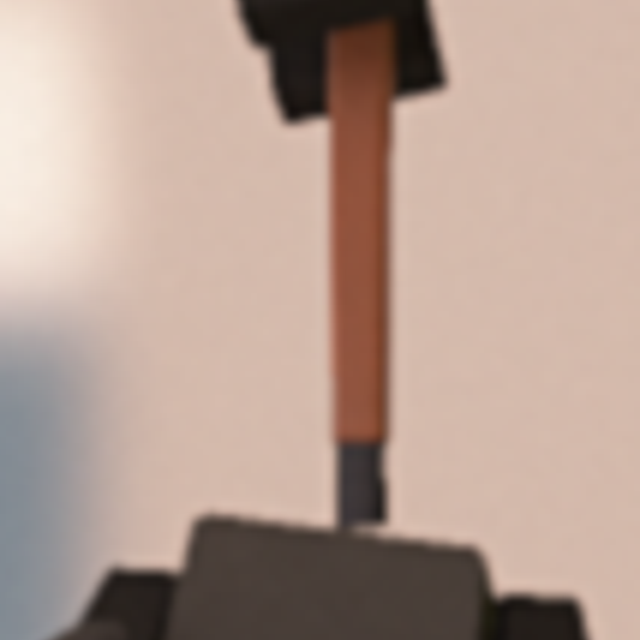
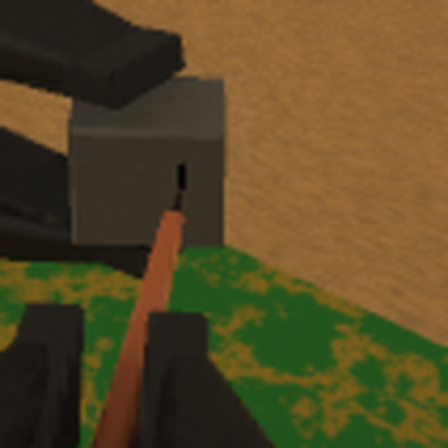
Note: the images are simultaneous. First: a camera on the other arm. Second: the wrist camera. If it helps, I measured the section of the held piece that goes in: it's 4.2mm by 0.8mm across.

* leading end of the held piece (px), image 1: (360, 527)
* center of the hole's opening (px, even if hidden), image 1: (334, 584)
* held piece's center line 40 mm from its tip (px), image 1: (361, 83)
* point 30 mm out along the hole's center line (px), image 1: (394, 245)
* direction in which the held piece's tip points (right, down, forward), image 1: [0.00, 0.90, -0.43]
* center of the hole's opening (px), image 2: (181, 176)
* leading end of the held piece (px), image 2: (178, 203)
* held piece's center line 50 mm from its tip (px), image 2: (115, 441)
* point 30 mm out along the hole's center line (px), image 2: (175, 322)
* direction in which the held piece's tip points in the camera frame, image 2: [0.17, -0.27, 0.95]
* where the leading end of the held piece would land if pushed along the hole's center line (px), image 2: (179, 184)
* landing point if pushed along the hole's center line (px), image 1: (350, 585)

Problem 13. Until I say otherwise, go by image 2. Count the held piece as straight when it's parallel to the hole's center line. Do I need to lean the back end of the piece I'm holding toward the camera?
No.

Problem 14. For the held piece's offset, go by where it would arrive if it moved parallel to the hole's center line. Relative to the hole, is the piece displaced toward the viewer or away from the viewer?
Away from the viewer

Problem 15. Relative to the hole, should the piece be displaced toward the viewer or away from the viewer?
Toward the viewer

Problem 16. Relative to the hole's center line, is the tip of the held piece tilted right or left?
right

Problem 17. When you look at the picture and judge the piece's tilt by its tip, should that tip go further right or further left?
The tip should go further left.

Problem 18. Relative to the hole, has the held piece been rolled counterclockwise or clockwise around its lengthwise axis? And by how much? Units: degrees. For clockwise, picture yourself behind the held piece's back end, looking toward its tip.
Can't tell exactly from this view: probably between 19.0° clockwise and 15.0° counterclockwise. A closer look or another angle would help.

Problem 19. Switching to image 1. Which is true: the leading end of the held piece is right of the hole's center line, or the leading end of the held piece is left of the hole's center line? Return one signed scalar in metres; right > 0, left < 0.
+0.0013

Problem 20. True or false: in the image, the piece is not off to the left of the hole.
True
